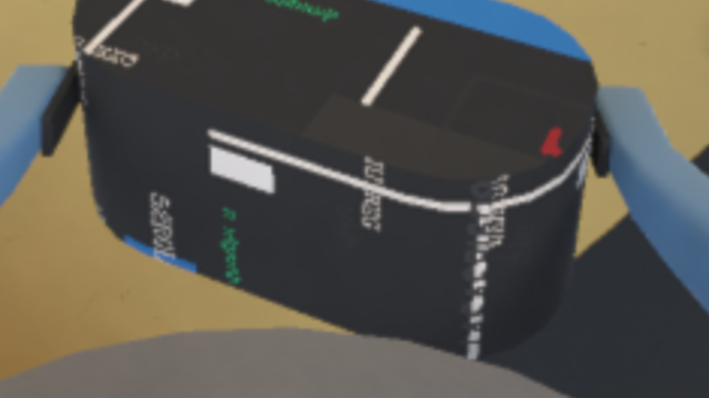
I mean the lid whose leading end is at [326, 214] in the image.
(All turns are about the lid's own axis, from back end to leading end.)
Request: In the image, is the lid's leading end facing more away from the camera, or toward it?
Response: away

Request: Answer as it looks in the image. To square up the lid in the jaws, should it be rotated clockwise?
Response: no
